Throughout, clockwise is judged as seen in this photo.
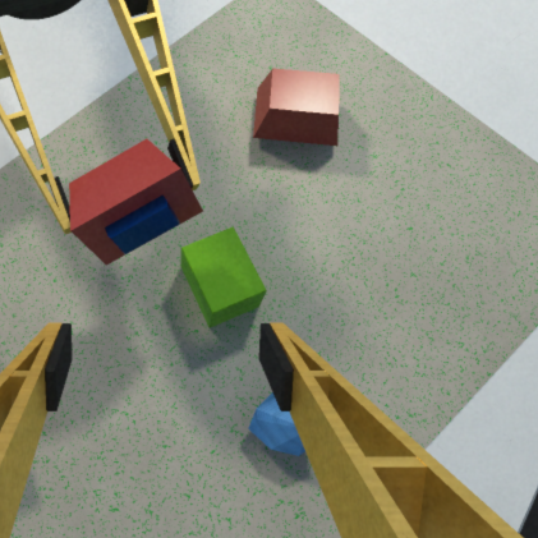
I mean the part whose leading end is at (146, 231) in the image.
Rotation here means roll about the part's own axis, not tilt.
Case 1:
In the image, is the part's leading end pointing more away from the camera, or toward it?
toward
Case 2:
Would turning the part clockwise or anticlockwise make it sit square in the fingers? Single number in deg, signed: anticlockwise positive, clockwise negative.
-18
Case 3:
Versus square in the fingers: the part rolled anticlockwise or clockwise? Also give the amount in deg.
18° anticlockwise
